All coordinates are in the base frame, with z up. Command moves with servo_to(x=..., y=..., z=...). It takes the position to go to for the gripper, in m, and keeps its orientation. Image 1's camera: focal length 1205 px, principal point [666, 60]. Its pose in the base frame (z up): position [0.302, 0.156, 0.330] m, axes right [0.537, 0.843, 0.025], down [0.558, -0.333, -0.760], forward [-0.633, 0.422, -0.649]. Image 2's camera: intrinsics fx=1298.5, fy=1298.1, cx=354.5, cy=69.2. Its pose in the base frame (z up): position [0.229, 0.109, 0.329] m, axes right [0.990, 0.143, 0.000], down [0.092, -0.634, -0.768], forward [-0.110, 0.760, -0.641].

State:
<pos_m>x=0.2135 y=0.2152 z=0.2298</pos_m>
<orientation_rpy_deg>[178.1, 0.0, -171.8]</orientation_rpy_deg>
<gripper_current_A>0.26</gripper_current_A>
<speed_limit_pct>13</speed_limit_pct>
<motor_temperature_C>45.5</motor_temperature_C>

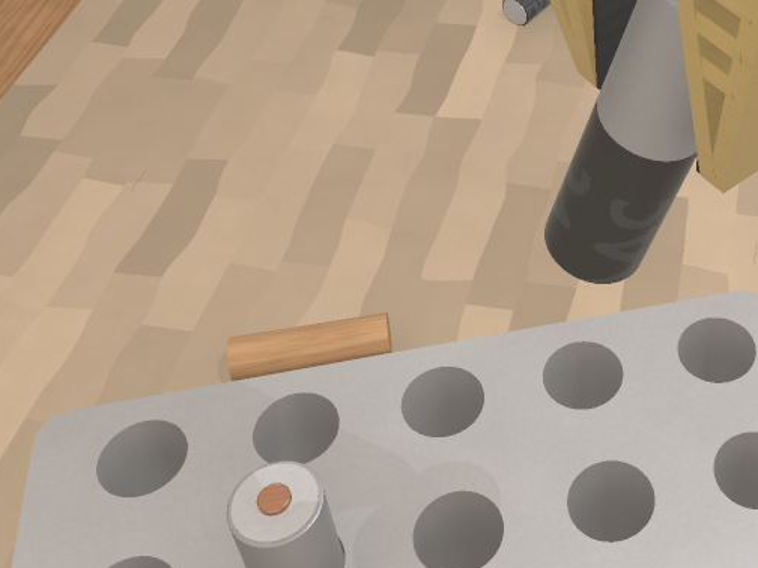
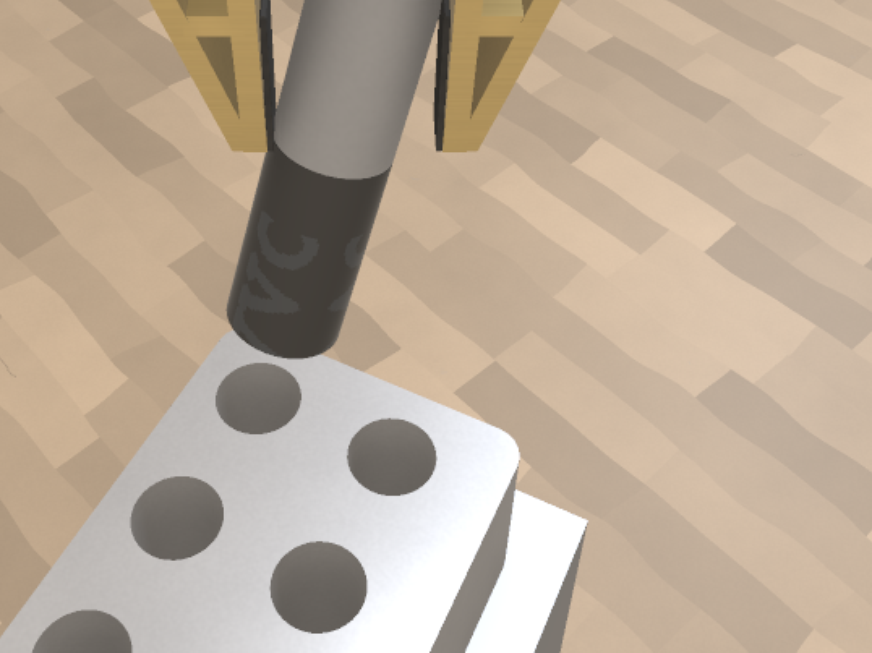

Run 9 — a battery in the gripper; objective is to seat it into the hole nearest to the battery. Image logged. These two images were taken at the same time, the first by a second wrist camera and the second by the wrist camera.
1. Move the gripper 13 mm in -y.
servo_to(x=0.2135, y=0.2022, z=0.2298)
